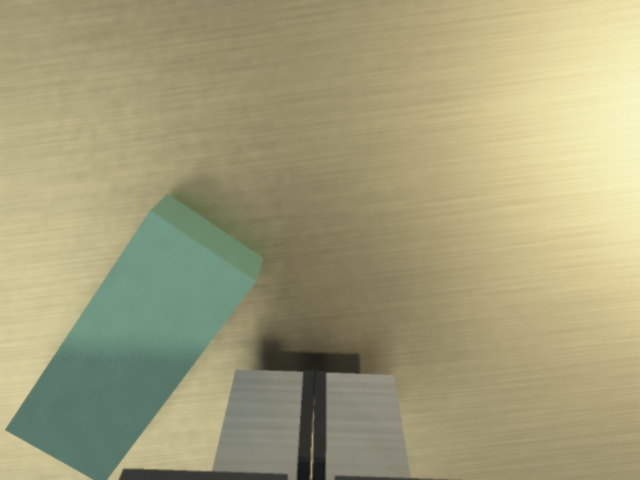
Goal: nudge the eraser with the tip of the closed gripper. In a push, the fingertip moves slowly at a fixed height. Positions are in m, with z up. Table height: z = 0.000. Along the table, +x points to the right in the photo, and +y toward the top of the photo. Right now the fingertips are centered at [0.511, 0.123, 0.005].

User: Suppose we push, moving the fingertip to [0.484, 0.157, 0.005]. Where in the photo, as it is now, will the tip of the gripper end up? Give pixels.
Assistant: [160, 236]

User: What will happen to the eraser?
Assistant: It slides, and turns counterclockwise by about 50° (seen from above).

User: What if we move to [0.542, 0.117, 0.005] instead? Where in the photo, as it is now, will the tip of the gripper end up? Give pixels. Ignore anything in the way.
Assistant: [475, 433]
